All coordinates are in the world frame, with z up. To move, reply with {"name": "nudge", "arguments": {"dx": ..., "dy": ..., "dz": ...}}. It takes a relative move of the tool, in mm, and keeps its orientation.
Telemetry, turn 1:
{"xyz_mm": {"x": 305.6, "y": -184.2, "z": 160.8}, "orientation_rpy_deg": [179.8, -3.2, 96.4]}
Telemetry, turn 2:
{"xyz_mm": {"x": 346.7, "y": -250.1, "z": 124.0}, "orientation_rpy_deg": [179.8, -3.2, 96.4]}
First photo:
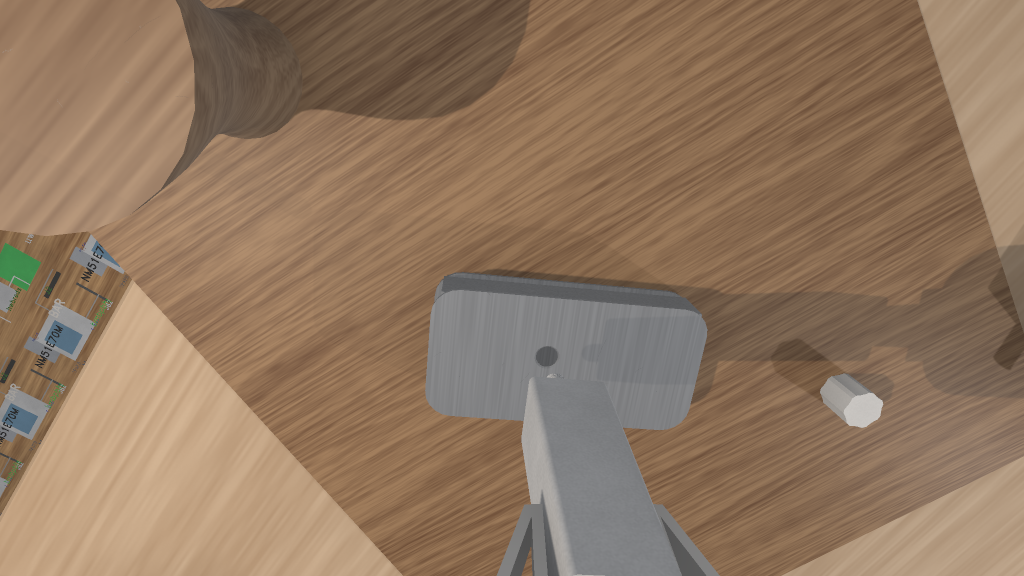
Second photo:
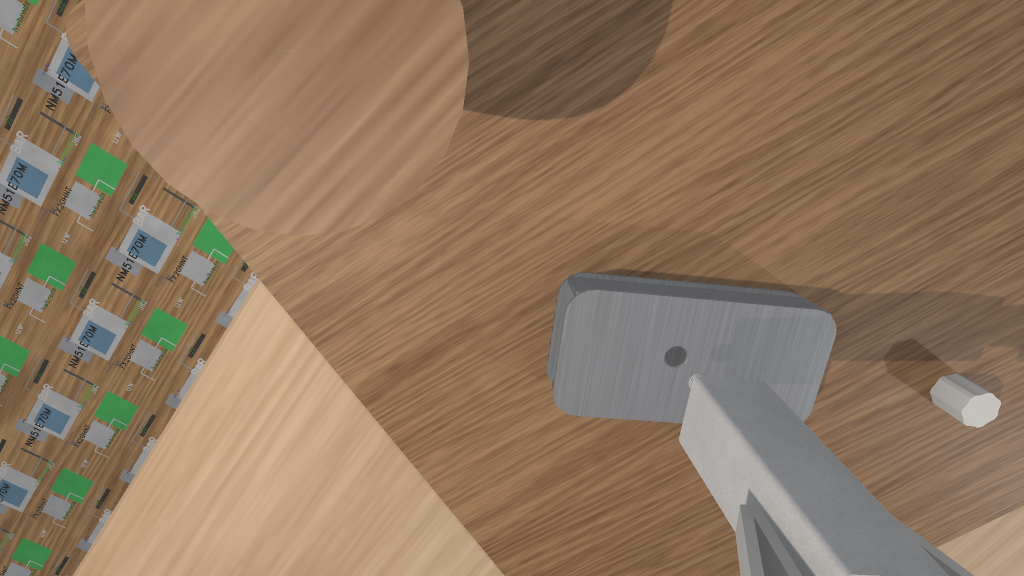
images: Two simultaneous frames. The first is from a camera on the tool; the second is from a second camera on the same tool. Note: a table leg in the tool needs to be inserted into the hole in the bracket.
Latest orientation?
[179.8, -3.2, 96.4]

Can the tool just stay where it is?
{"name": "nudge", "arguments": {"dx": 0.0, "dy": 0.0, "dz": 0.0}}

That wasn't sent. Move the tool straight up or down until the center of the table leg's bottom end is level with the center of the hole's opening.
{"name": "nudge", "arguments": {"dx": 0.0, "dy": 0.0, "dz": -24.5}}
